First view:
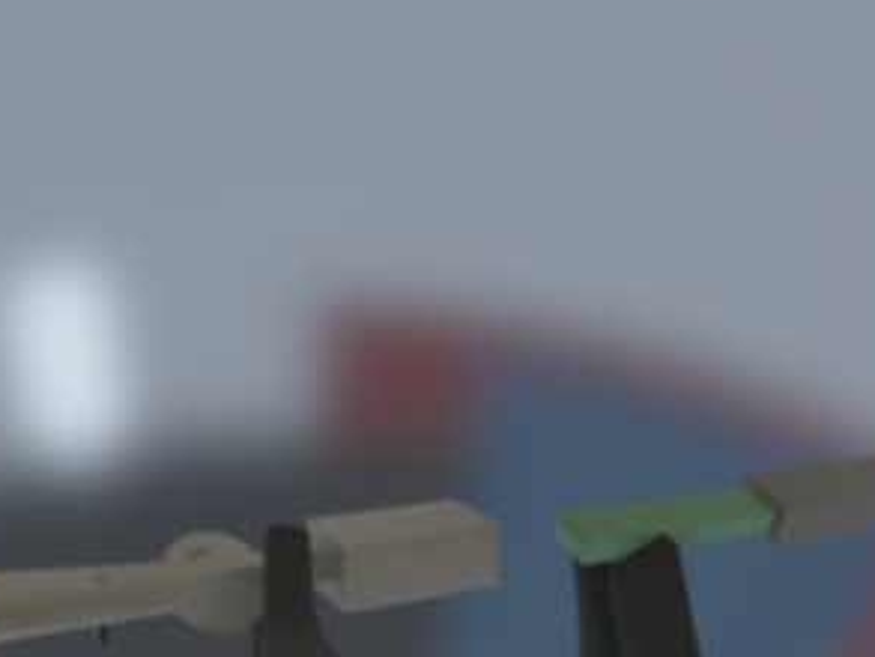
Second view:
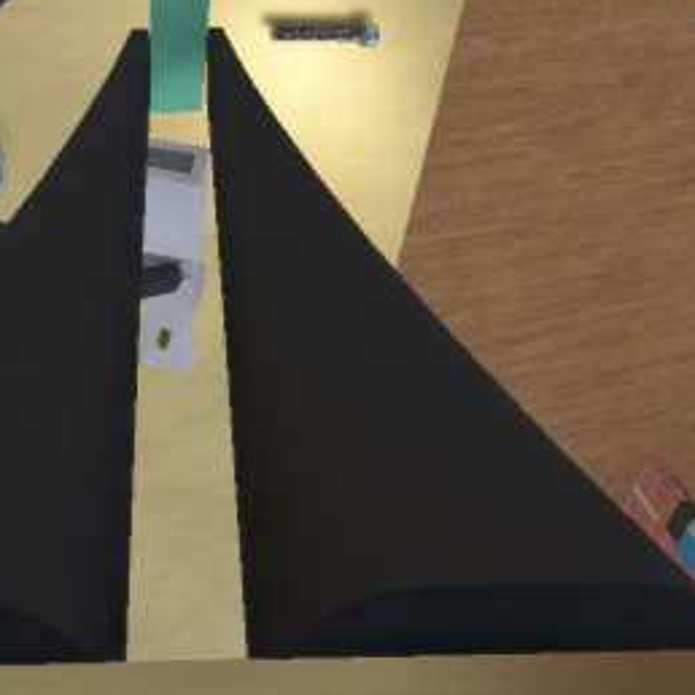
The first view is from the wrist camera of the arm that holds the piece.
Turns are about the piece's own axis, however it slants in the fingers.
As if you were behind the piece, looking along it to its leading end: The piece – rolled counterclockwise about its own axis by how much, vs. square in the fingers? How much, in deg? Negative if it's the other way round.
17
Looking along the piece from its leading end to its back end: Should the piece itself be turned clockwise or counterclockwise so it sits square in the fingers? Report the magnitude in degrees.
17° counterclockwise
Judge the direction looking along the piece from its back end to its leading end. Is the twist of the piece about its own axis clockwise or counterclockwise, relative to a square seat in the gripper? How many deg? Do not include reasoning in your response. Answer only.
17° counterclockwise
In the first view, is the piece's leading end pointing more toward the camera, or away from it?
away
